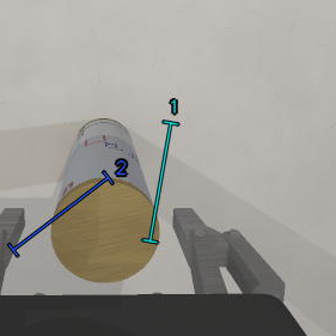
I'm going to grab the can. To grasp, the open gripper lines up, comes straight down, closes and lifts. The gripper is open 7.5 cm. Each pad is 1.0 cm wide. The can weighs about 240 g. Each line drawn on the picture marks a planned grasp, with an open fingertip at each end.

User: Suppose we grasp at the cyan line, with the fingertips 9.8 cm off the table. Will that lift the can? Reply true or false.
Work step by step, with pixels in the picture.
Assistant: Open fingertips: [150, 241] and [170, 123]
Way in: clear.
The fingers overlap it by 3.5 cm from their tips.
They only catch its edge, so the first finger pushes it aside.
Answer: false
